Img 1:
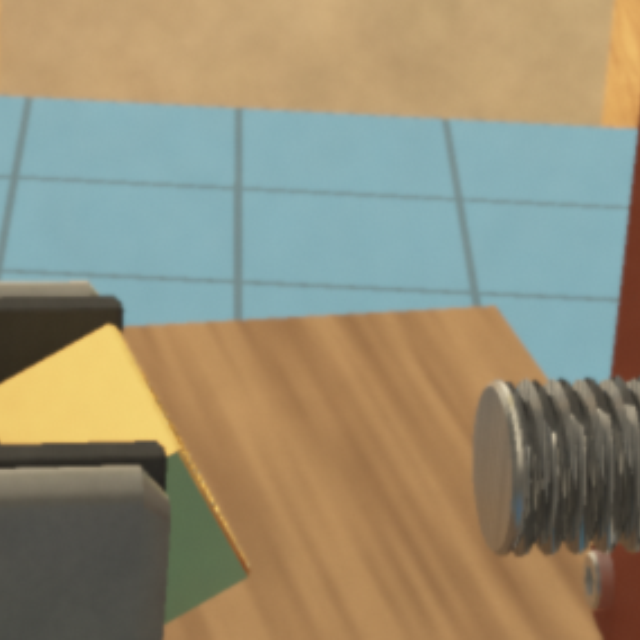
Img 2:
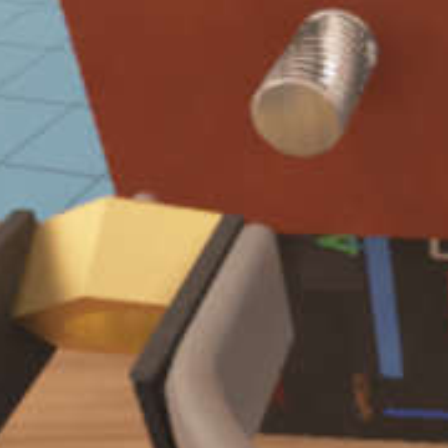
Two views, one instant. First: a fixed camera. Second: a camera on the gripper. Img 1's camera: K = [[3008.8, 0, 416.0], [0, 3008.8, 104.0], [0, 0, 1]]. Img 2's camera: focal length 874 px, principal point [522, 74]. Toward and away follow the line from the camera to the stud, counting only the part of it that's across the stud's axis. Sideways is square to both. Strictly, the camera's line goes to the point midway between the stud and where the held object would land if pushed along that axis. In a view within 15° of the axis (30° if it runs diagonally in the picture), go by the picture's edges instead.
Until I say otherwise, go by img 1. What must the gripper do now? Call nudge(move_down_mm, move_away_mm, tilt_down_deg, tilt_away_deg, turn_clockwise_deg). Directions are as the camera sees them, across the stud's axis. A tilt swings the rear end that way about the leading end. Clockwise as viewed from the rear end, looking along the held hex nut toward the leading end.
nudge(2.0, -11.6, -28, -9, 0)
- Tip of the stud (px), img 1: [491, 468]
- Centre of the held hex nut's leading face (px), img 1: [183, 447]
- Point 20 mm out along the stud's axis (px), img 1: [190, 477]
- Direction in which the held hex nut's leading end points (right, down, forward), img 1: [0.87, -0.48, 0.11]
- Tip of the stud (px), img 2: [296, 119]
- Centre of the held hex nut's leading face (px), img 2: [150, 237]
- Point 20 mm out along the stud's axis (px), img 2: [240, 220]
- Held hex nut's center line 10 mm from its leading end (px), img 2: [132, 328]
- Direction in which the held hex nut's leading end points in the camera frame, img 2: [-0.04, -0.84, 0.54]
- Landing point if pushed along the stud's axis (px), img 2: [215, 142]
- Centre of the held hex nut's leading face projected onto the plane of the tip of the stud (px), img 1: [450, 440]
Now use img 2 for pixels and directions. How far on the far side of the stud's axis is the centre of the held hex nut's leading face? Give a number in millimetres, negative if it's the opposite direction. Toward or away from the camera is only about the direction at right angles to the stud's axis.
9.5
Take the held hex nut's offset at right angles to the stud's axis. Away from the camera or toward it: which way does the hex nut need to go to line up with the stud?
toward
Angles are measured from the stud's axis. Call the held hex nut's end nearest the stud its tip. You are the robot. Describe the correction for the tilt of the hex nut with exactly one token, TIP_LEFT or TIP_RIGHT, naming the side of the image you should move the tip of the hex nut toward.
TIP_RIGHT
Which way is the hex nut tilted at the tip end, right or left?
Left
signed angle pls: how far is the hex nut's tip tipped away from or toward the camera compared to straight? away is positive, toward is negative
-21°
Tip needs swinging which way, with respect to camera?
Away from the camera.
